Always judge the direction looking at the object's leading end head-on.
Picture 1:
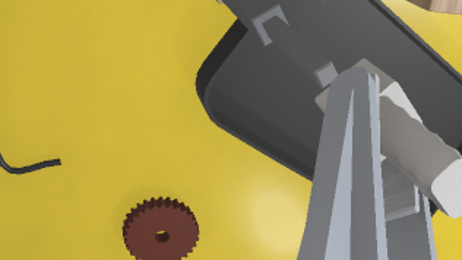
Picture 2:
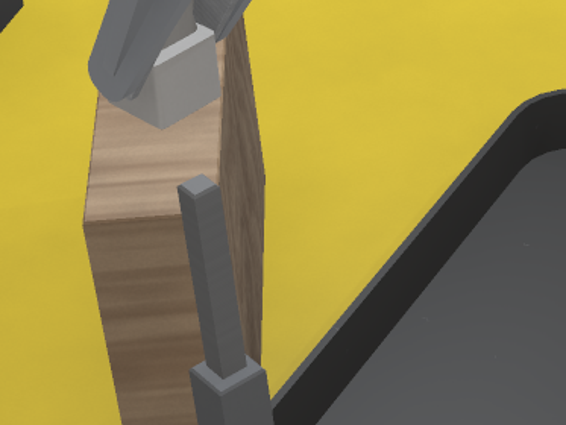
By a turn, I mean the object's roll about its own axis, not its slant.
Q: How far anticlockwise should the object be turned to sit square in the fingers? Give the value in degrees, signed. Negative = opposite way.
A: 0

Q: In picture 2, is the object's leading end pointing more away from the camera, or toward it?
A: Away

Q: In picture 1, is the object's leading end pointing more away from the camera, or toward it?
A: Away
